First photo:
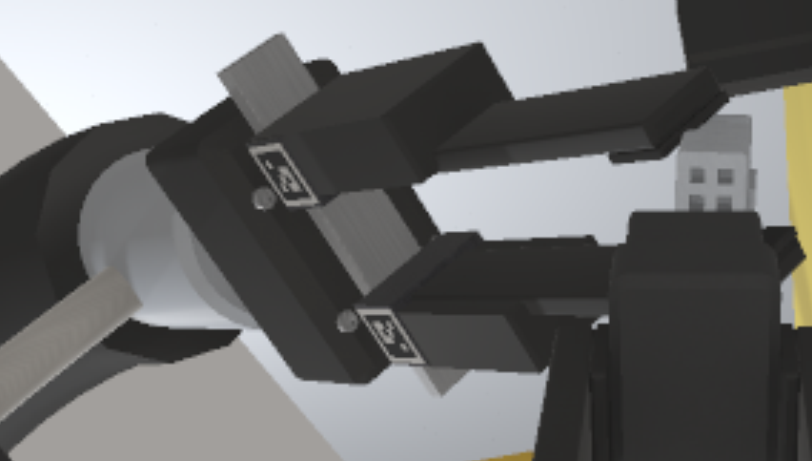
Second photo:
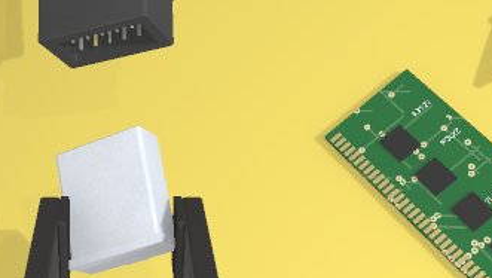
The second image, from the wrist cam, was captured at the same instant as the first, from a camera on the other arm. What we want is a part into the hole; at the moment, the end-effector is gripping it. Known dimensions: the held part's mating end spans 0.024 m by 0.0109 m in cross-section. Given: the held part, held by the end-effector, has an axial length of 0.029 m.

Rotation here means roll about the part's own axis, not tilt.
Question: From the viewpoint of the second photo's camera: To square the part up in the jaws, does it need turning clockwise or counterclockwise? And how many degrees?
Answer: clockwise, 28°
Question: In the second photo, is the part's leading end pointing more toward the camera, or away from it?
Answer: away
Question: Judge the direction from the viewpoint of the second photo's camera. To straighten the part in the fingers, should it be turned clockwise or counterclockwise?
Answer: clockwise
